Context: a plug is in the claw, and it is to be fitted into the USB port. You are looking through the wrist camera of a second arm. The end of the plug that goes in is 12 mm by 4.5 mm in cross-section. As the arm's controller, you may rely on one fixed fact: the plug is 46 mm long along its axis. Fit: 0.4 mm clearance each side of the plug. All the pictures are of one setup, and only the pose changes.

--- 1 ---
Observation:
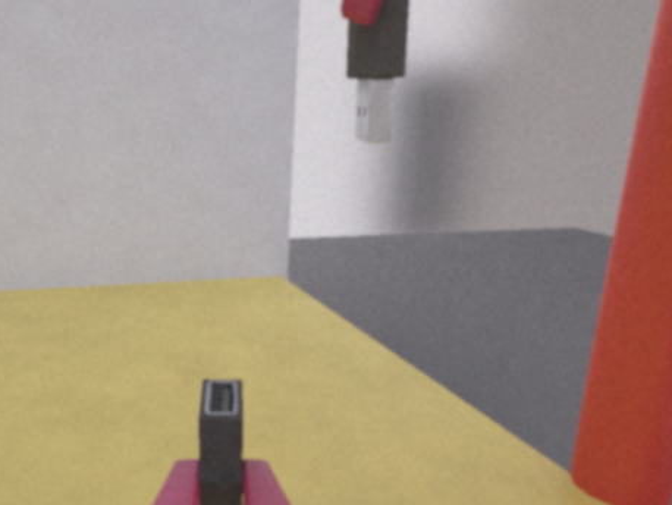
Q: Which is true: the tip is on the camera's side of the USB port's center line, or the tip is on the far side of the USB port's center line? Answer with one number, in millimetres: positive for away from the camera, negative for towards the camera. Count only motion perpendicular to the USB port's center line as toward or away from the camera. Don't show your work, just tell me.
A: +18.6
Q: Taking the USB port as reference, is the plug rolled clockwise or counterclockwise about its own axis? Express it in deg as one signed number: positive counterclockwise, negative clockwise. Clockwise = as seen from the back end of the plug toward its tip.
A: +2
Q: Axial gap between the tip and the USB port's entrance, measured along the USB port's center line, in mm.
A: 50.4 mm

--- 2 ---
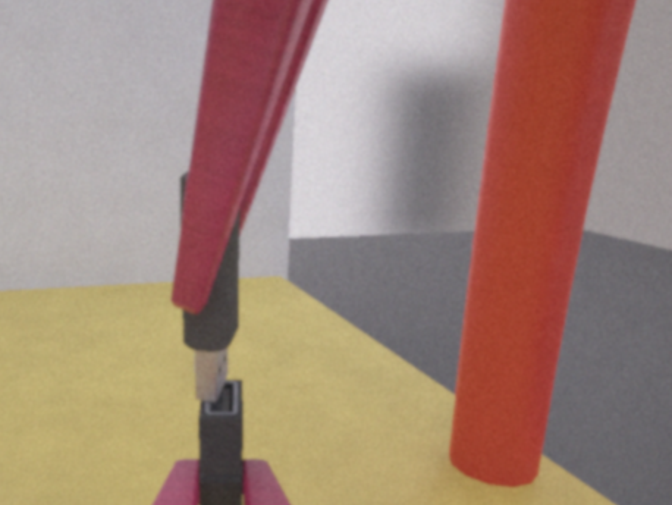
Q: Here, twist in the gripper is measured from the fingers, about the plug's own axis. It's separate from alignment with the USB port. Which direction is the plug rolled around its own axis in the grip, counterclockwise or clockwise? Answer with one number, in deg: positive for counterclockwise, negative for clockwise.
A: 0
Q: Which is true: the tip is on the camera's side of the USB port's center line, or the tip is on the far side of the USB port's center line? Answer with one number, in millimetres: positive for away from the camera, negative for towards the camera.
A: +3.7
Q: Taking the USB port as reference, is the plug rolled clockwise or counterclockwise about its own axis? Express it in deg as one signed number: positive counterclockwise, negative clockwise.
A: -11
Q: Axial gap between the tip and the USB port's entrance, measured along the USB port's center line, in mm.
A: 0.3 mm
